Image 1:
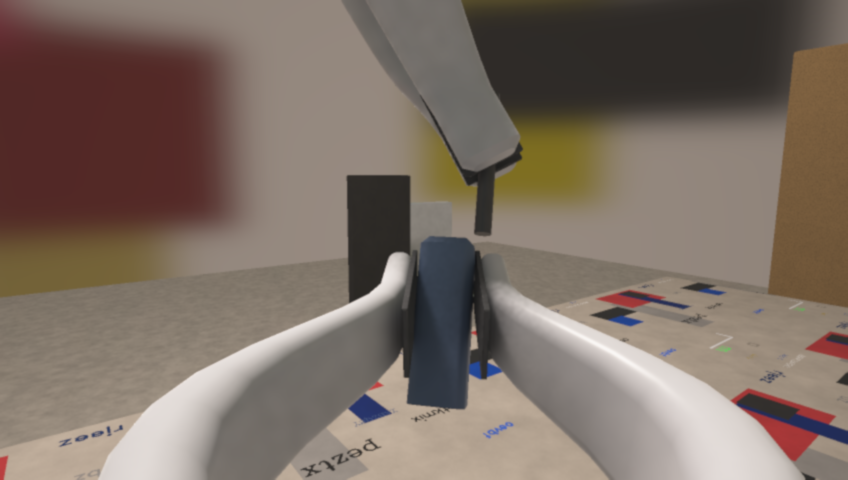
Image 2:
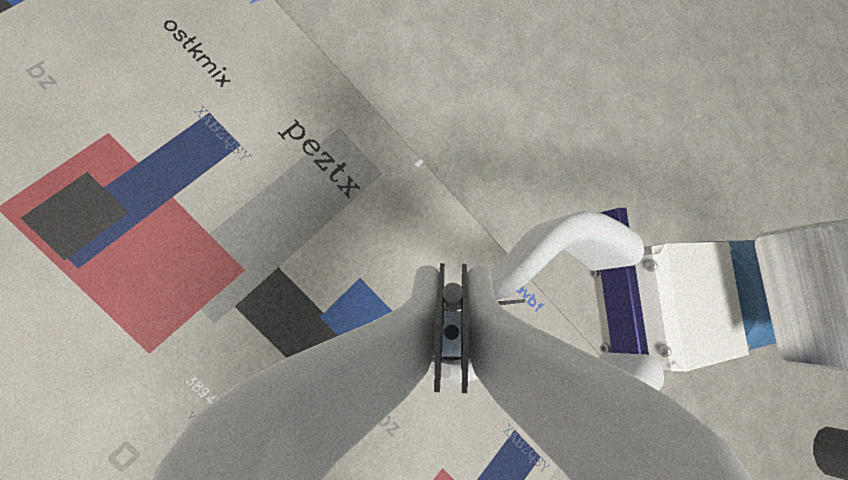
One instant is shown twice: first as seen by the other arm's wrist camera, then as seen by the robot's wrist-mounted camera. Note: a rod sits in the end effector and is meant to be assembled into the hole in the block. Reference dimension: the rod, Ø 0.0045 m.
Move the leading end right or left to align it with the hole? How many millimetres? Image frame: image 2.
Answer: Left, 0.5 mm

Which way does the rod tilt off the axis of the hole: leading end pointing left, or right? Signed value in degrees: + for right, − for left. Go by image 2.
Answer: -2

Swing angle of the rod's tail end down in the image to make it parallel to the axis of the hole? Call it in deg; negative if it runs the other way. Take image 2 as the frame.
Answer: 1

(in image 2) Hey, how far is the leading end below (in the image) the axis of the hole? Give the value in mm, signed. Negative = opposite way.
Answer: -8.2
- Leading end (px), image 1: [482, 234]
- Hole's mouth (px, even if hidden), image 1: [450, 241]
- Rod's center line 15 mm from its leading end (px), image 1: [486, 179]
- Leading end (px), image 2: [452, 304]
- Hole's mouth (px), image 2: [451, 332]
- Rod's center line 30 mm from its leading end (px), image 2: [452, 296]
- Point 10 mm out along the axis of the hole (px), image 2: [450, 332]
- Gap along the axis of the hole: 2.2 mm
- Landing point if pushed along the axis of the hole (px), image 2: [452, 304]
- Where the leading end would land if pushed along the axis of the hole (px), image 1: [482, 242]

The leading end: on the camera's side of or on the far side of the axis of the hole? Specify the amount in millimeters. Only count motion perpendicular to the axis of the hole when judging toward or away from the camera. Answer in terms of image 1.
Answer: Camera's side, 1.0 mm

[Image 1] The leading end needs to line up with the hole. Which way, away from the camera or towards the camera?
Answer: Away
